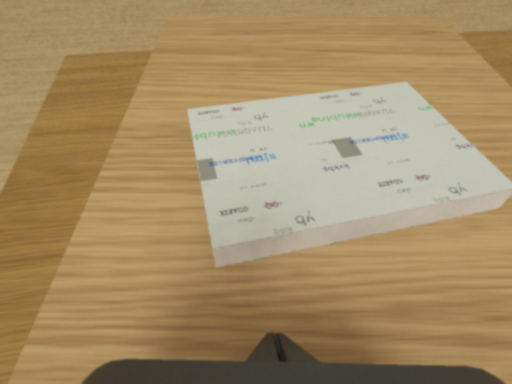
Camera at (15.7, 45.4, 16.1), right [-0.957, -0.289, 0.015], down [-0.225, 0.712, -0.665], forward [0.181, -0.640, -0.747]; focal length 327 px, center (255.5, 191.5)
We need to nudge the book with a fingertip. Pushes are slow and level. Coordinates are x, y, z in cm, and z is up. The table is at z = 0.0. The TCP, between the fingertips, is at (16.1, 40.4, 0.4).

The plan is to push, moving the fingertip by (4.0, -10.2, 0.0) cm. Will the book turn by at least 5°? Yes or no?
Yes
